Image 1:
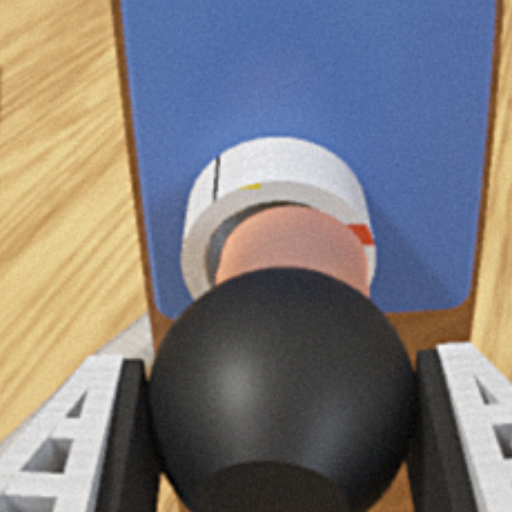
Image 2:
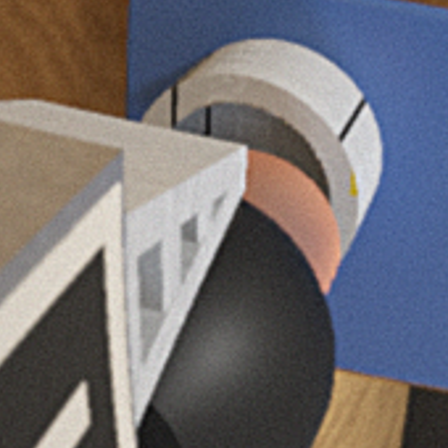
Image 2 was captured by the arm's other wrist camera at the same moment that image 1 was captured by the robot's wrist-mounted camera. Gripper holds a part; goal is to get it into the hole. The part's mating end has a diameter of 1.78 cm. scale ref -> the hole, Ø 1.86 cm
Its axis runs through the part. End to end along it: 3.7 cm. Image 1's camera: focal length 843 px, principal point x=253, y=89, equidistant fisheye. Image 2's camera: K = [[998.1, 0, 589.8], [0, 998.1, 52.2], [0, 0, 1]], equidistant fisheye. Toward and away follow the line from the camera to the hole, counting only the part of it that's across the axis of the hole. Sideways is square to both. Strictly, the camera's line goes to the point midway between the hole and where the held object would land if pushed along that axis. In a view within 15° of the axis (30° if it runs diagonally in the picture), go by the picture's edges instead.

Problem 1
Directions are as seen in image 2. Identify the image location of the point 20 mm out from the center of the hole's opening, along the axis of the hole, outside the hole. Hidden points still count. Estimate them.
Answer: x=167, y=291
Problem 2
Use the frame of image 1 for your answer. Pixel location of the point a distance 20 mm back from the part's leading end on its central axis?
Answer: x=284, y=377
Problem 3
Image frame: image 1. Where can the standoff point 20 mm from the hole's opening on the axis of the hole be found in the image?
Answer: x=282, y=369
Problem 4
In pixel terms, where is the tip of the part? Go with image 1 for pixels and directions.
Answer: x=294, y=265
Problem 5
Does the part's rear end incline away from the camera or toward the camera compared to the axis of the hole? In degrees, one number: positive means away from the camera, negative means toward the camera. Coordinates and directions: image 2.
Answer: -4
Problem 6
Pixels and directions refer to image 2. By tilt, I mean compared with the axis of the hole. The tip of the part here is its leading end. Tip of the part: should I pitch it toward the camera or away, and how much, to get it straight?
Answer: Toward, 4°
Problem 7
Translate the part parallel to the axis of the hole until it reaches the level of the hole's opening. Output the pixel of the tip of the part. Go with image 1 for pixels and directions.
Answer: x=293, y=244
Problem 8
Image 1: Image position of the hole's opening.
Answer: x=278, y=264
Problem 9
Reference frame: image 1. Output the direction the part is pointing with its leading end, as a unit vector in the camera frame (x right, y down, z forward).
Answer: [0.09, -0.40, 0.91]
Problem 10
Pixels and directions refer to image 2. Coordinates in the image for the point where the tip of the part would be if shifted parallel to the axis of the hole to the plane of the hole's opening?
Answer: x=268, y=212
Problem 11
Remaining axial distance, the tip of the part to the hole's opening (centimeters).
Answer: 0.5 cm
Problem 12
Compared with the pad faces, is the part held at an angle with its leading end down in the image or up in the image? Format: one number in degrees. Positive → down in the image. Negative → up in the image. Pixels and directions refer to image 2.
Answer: 5
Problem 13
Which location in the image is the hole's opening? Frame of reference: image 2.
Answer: x=240, y=190
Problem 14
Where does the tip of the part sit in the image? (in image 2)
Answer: x=254, y=233
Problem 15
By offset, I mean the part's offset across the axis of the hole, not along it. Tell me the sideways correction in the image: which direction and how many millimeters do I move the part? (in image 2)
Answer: Left, 4 mm
